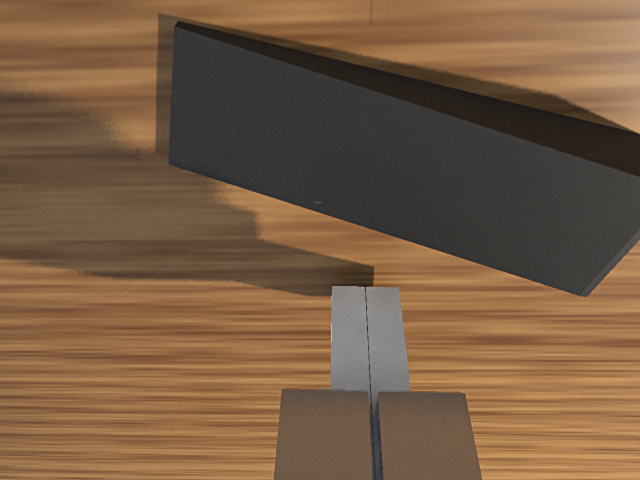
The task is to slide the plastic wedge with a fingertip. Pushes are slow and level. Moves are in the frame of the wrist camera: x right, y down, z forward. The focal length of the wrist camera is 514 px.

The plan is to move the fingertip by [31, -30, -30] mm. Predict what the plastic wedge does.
It slides, and turns counterclockwise by about 20° (seen from above).

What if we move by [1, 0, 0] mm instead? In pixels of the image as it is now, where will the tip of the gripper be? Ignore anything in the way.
[365, 297]
